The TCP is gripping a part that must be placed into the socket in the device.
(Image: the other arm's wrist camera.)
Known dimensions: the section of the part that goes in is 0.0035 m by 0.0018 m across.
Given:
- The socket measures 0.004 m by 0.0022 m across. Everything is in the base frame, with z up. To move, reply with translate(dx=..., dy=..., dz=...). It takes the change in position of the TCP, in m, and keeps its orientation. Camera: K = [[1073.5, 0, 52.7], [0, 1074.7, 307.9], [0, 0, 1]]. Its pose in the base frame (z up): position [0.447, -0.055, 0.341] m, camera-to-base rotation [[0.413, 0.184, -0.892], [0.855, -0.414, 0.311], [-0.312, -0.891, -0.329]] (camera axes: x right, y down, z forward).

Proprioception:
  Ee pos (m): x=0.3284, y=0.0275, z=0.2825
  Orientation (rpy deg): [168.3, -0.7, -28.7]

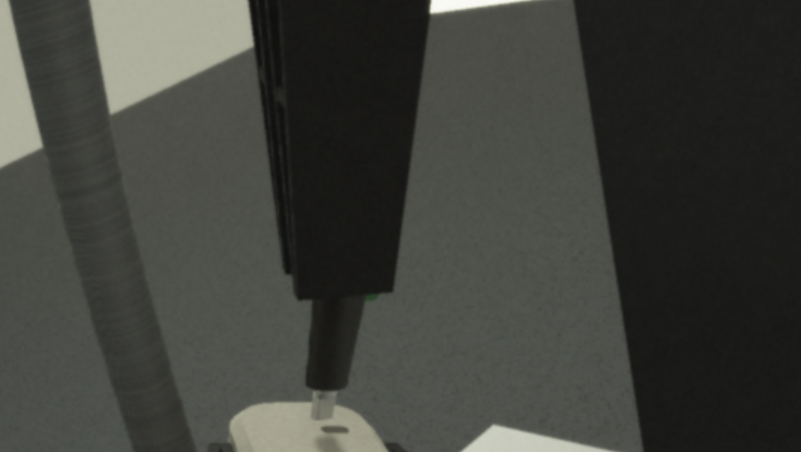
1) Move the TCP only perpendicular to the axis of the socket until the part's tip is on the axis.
translate(dx=0.0010, dy=0.0019, dz=-0.0007)
